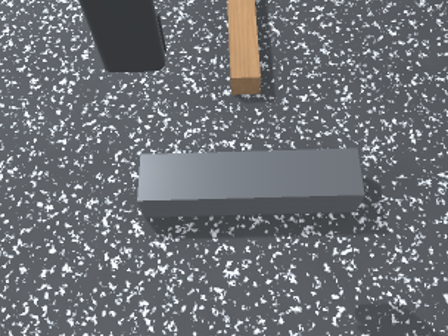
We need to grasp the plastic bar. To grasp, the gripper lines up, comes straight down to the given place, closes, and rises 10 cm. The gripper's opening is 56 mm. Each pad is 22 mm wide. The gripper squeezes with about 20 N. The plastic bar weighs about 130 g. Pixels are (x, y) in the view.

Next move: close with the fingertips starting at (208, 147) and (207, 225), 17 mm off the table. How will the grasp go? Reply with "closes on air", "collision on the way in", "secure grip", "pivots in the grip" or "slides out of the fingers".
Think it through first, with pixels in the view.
Way in: clear.
The fingers overlap it by 13 mm from their tips.
Width at the pads: 32 mm
Once gripped, the pads press on it head-on.
Weight: about 130 g
Center of mass: (249, 183), 27 mm horizontally from the middle of where it's gripped
The pads can hold that.
Answer: secure grip
